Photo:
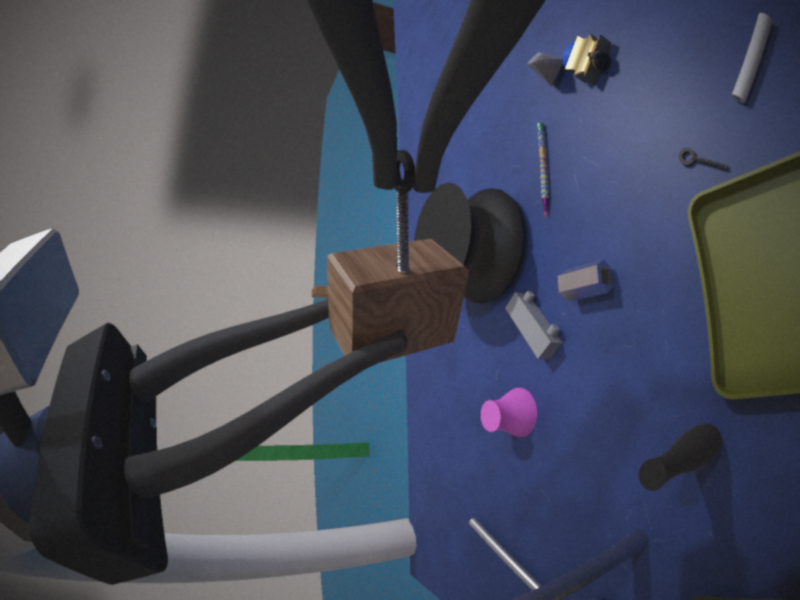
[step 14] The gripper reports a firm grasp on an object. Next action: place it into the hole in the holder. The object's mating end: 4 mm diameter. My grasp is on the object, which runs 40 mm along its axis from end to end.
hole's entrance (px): (403, 266)
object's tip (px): (403, 270)
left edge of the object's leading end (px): (397, 270)
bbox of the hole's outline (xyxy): [396, 262, 411, 269]
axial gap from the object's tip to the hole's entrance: 0.4 mm
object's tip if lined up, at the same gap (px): (403, 264)
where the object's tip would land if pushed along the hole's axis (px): (403, 271)
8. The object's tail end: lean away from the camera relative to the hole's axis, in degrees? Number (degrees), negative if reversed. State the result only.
7
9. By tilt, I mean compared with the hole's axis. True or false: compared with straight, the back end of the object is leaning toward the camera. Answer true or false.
false
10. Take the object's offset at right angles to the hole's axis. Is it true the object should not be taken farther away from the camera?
No
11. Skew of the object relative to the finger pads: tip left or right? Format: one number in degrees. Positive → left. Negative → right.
-6
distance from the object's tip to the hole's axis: 3.9 mm
